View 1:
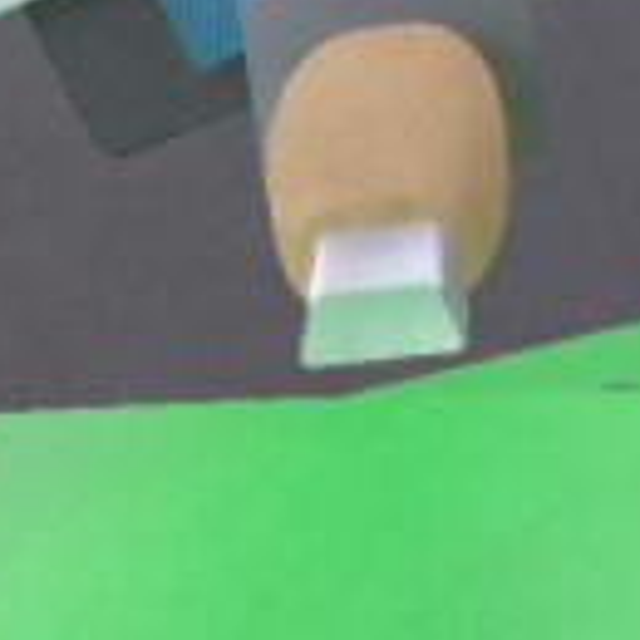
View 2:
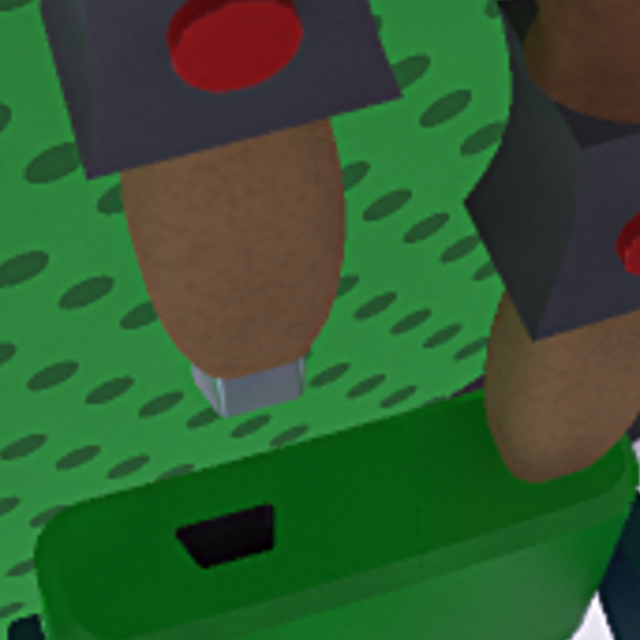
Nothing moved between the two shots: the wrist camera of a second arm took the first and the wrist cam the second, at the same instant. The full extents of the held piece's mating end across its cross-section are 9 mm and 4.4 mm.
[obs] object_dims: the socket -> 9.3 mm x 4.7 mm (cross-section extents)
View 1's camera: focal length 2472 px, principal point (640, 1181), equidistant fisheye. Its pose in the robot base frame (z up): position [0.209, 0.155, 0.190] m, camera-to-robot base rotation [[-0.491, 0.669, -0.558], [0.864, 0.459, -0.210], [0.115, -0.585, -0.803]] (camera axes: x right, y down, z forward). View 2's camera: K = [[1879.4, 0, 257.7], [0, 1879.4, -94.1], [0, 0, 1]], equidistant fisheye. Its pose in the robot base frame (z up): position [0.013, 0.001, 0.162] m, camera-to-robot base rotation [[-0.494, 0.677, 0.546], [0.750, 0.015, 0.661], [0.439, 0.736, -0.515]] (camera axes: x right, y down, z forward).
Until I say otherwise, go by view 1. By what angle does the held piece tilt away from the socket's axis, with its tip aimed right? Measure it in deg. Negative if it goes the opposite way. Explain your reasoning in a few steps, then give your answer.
Tip at (378, 323)
50 mm back along its center line: (397, 36)
If it were straight, that would be at (459, 35)
The difference has a component of 59.6 px left
At about 14.22 px/mm, that's 59.6 / 14.22 = 4.2 mm
Its back end leans asin(4.2 / 50) = 5° that way, so its tip points right
=> 5
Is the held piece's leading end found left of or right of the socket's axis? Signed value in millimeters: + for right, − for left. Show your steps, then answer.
Tip at (378, 323), socket at (276, 558)
Gap along the axis ≈ 25.1 mm
Pushed straight in, it lands at (316, 559)
Its miss has a component of 38.4 px right
Scale that way ≈ 22.51 px/mm
Offset = 38.4 / 22.51 = 1.7 mm
=> 1.7
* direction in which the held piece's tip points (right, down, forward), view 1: [0.07, 0.70, -0.71]
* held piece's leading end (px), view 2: (255, 386)
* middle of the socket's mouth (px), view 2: (230, 537)
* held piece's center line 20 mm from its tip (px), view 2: (238, 243)
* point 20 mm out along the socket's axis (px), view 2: (233, 425)
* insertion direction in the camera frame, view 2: [-0.02, 0.72, 0.69]
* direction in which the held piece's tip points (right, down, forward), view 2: [0.06, 0.70, 0.71]
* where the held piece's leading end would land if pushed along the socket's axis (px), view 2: (249, 531)
